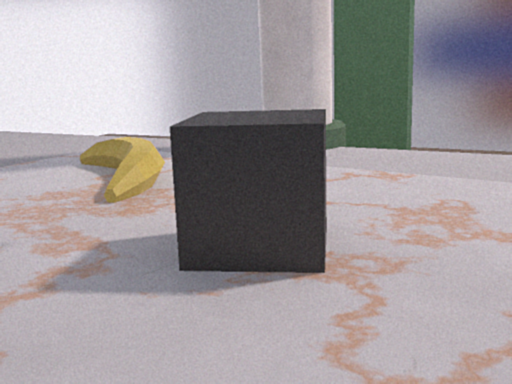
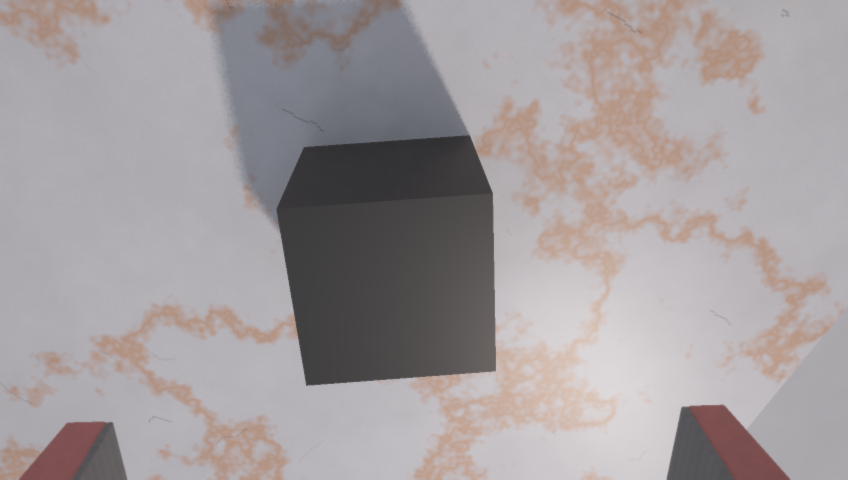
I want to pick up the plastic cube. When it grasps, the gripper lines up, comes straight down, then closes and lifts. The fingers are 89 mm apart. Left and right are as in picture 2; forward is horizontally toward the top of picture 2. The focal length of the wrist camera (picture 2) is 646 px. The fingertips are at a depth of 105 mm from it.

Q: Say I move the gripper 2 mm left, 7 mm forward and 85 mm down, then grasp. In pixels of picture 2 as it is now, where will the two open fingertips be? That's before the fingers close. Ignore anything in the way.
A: (229, 220) and (550, 215)

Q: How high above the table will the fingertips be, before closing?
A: 51 mm

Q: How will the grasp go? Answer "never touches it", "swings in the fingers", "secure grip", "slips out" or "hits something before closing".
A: secure grip
